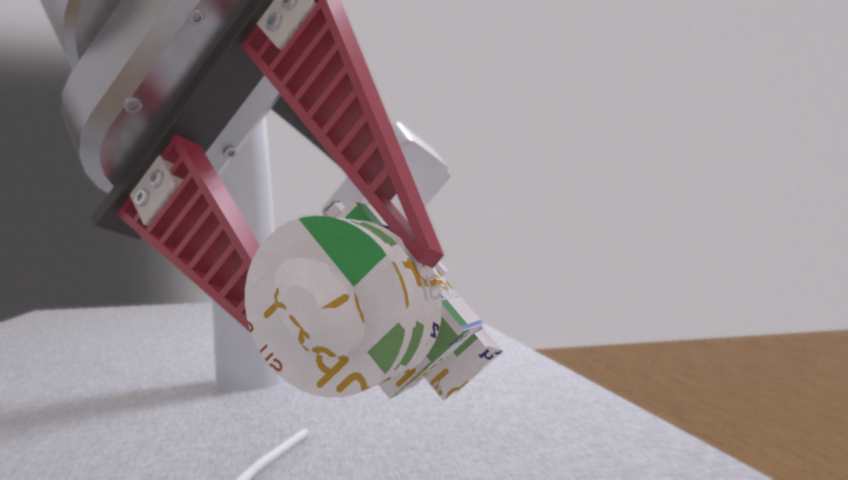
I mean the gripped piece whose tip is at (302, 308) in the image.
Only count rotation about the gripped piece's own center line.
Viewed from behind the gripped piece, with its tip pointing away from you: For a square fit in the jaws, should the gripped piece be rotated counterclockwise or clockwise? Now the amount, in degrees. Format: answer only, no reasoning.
4.9° clockwise
